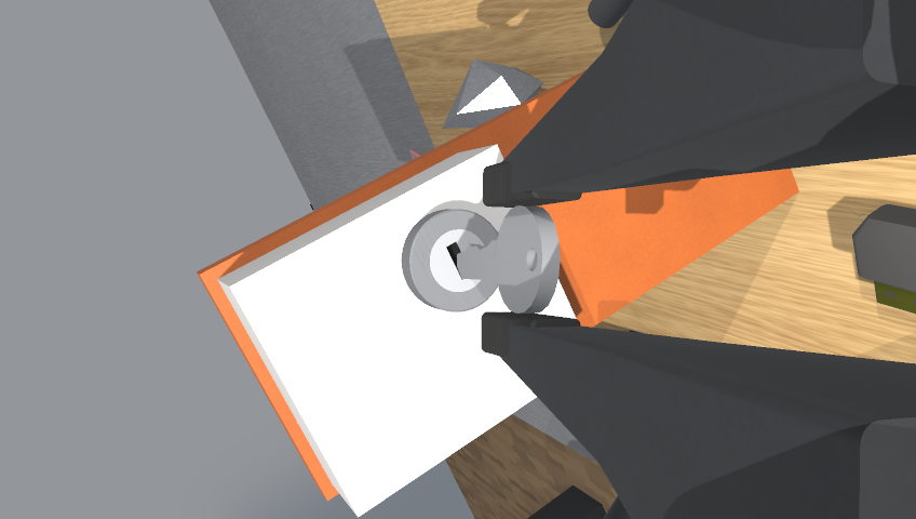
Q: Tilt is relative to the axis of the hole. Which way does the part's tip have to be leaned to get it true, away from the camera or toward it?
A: Toward

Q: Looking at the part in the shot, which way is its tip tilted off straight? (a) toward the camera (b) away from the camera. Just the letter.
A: b

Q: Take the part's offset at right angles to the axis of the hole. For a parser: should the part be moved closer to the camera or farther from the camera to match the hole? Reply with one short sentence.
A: It should be moved farther from the camera.

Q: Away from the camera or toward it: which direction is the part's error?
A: Toward the camera.

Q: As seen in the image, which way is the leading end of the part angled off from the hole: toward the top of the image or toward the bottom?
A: bottom

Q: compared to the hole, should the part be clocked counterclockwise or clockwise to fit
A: counterclockwise

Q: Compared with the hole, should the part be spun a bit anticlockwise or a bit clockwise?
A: anticlockwise

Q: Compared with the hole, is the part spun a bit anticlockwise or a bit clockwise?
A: clockwise
